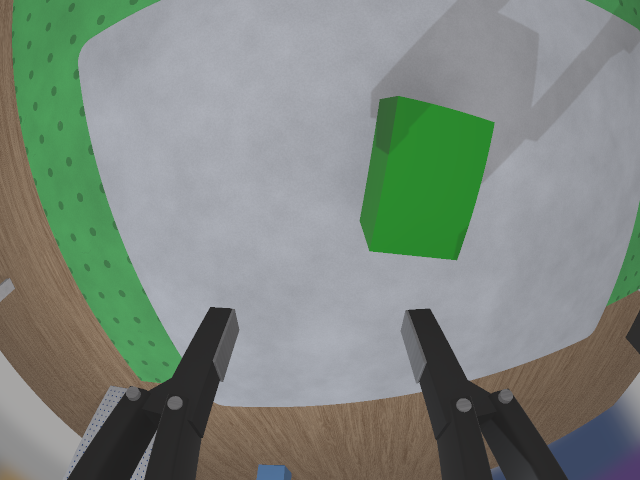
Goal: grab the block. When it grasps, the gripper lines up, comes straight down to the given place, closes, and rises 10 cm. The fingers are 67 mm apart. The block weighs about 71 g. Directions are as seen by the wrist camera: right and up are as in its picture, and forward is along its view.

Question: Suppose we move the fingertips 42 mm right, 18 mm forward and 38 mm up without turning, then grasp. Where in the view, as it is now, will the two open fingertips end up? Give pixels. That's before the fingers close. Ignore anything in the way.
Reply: (338, 225) and (472, 228)

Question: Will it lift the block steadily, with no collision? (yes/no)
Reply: yes

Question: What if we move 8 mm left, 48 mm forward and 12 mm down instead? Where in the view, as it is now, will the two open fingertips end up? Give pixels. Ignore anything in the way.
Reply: (248, 316) and (364, 318)

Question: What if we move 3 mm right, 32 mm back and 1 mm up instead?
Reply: (218, 344) and (442, 344)
